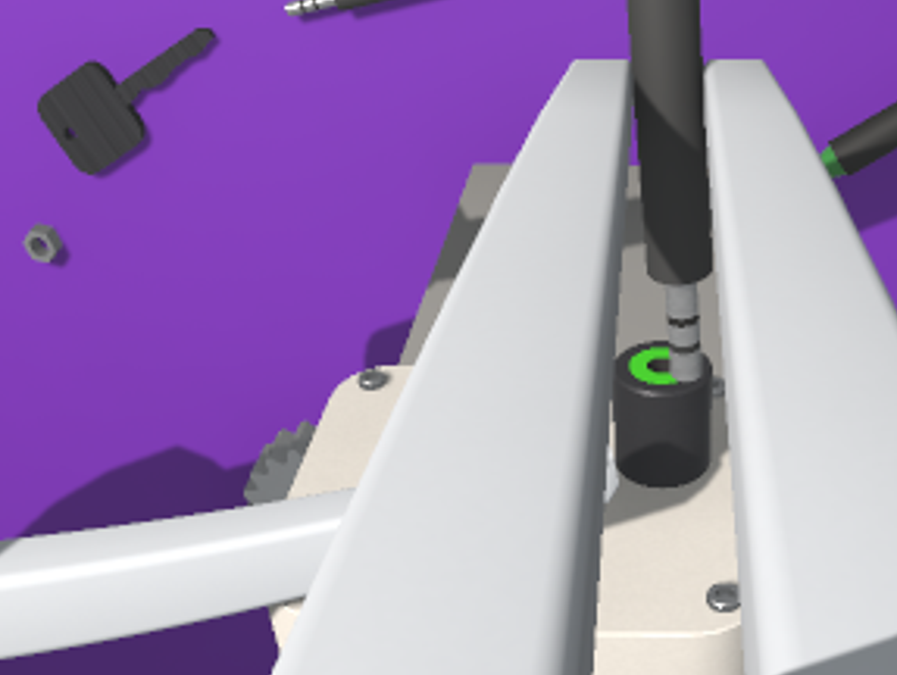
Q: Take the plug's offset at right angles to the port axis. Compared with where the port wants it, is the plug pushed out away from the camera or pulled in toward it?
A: Pulled in
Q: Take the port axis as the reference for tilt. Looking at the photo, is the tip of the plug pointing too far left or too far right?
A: It's pointing too far right.
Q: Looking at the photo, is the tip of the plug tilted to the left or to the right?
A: To the right.
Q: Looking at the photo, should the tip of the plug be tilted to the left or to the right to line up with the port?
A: To the left.
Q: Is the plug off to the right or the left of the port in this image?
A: The right
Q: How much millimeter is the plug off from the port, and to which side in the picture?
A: 2.9 mm to the right
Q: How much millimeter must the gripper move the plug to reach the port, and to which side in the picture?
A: 2.9 mm to the left
